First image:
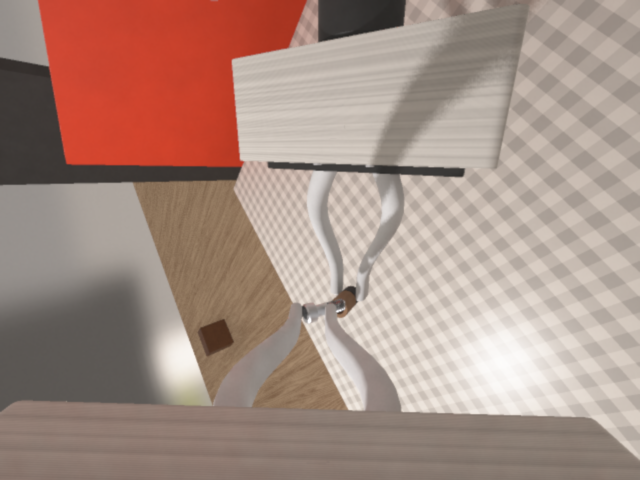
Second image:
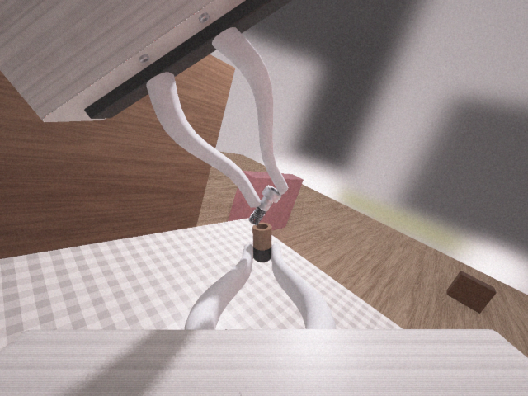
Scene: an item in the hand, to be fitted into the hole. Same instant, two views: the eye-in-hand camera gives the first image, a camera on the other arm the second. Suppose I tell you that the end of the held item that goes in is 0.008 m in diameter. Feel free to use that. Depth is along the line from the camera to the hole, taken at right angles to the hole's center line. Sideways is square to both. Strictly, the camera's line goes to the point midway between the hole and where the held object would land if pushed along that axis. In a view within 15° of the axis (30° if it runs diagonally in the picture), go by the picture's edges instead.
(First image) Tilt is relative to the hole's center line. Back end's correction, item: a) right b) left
a
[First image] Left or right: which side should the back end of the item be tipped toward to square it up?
Right
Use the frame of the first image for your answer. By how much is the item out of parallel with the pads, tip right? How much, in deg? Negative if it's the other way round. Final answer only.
61
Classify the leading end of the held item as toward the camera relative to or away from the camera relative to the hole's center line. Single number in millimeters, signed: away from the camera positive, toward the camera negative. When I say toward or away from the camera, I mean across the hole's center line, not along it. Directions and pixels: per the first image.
-10.8
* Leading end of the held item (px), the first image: x=342, y=304
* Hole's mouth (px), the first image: x=338, y=308
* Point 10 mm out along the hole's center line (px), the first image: x=332, y=314
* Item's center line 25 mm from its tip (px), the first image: x=309, y=313
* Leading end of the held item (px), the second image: x=253, y=222
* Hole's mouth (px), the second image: x=262, y=226
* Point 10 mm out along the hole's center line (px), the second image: x=262, y=214
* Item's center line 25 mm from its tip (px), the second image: x=272, y=193
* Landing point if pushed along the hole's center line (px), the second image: x=253, y=231
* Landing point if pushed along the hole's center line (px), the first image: x=347, y=299
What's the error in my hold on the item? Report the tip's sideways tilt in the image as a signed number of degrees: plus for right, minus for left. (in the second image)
-33°
